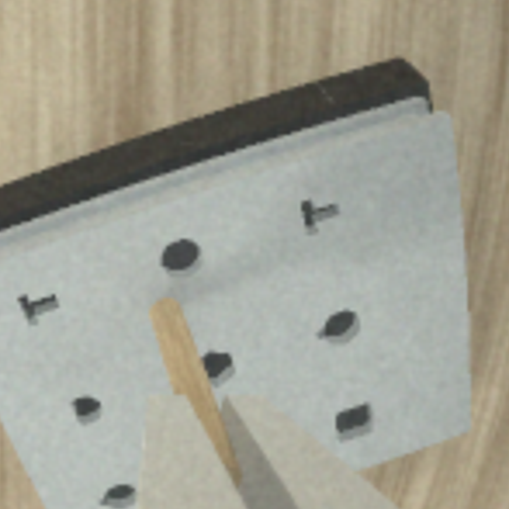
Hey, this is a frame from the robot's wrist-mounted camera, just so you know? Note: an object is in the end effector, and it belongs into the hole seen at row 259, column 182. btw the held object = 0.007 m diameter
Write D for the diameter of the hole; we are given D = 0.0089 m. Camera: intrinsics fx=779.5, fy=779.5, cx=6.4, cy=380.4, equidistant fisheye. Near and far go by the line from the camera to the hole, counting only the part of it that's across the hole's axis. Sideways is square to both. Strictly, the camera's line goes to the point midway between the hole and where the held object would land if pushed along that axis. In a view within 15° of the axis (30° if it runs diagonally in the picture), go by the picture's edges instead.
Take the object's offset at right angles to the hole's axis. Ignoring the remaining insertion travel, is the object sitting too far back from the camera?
Yes.
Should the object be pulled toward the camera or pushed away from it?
pulled
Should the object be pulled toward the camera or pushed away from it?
pulled
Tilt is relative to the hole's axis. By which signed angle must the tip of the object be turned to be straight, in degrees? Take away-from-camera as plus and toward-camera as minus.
+5°
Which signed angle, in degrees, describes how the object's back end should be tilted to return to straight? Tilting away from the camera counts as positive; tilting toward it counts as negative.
-5°
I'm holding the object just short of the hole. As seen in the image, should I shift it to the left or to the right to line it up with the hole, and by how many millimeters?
To the right, 7.1 mm
